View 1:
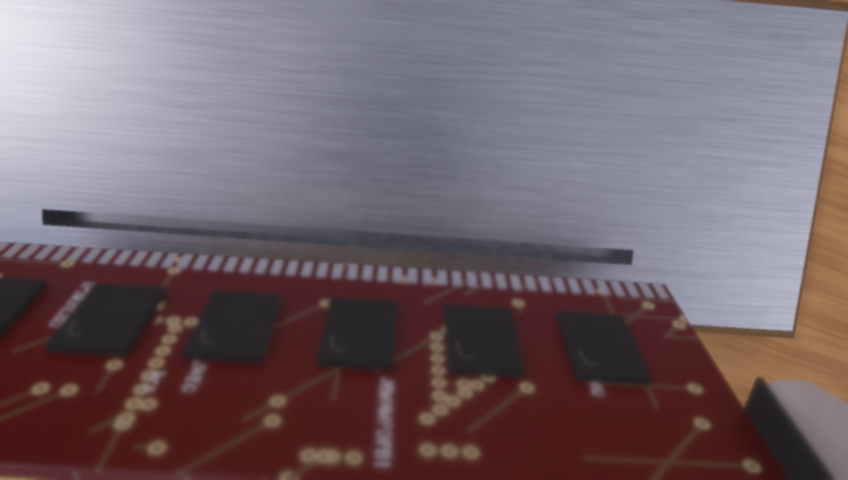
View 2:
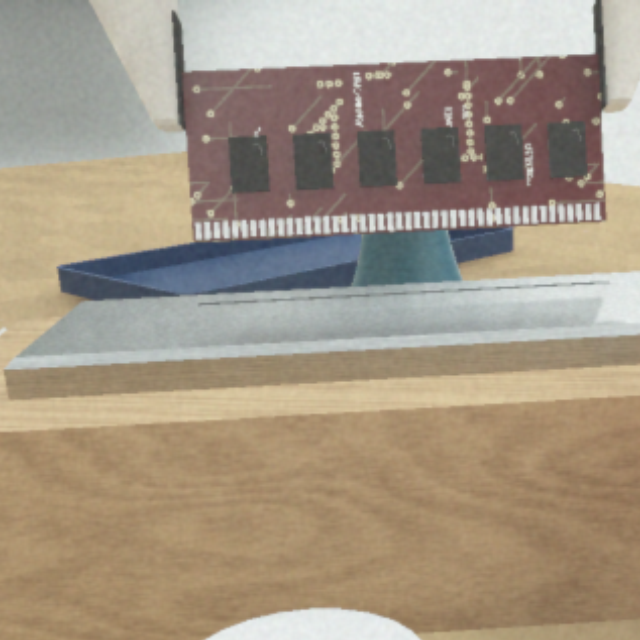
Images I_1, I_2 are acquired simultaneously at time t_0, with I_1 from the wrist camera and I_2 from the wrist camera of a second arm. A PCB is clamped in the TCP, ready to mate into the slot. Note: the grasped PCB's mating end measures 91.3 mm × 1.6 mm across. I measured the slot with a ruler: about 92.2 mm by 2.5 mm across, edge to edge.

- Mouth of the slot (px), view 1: (344, 237)
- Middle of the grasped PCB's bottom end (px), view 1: (336, 267)
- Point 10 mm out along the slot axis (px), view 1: (338, 249)
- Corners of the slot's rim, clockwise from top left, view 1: (51, 209), (625, 249), (623, 264), (51, 225)
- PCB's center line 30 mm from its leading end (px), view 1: (303, 428)
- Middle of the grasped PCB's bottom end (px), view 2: (401, 231)
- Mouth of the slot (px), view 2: (405, 293)
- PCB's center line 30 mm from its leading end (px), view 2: (393, 94)
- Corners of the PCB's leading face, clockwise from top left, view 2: (203, 240), (596, 221), (595, 222), (204, 242)
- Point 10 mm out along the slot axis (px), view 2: (402, 248)
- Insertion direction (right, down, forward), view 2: [0.04, 0.93, 0.36]
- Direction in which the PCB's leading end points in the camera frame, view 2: [0.06, 1.00, 0.04]
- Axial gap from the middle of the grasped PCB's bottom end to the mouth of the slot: 13.3 mm
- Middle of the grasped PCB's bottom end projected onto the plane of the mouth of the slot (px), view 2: (405, 291)
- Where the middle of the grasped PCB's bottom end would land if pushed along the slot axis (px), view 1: (344, 249)
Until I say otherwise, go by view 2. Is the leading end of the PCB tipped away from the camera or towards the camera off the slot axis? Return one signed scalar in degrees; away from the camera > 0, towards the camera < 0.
-18.8
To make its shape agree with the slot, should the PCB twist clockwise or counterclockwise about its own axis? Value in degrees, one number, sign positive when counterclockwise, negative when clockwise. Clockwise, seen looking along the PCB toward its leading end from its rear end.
-0.2
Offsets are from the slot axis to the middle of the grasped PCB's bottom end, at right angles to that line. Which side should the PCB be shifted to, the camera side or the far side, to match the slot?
The camera side, 1.9 mm.
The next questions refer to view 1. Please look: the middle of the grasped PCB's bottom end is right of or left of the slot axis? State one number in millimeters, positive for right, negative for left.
-0.1
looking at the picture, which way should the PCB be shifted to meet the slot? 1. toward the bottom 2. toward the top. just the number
2
